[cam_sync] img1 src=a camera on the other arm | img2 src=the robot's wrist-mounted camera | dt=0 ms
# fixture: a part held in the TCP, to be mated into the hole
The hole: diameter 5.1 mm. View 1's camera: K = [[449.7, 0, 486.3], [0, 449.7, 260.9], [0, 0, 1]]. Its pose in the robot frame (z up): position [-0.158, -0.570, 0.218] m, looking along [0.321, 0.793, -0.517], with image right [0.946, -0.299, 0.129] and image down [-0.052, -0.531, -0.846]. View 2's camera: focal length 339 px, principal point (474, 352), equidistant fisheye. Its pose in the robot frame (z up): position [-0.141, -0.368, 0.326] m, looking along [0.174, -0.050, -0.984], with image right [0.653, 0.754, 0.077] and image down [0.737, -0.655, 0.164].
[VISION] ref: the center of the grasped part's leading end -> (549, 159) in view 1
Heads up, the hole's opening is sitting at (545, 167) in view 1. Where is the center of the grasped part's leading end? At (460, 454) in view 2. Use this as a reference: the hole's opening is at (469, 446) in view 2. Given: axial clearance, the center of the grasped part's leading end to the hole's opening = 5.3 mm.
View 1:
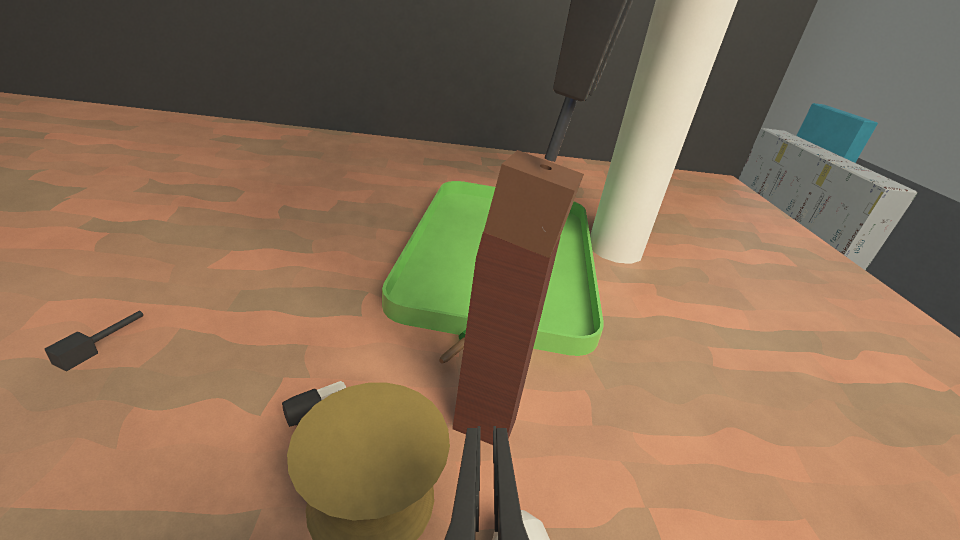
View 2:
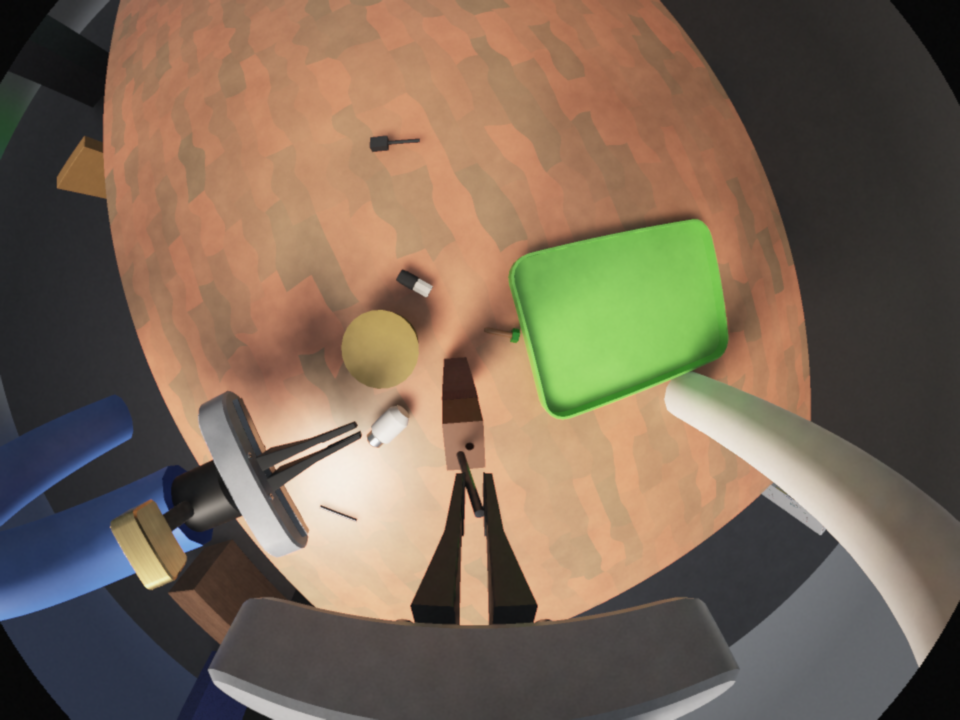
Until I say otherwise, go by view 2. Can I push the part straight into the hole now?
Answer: Not yet. Swing the part's back end 7 deg left, pivoting on its tip. Shift the part 5 mm right and 1 mm to the near side. Then slide it straight in.
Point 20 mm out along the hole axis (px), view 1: (561, 119)
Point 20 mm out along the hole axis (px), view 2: (472, 467)
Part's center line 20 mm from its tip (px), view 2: (467, 476)
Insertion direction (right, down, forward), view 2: [-0.08, -0.27, 0.96]
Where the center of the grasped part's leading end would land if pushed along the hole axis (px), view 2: (460, 449)
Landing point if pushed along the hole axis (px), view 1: (545, 172)
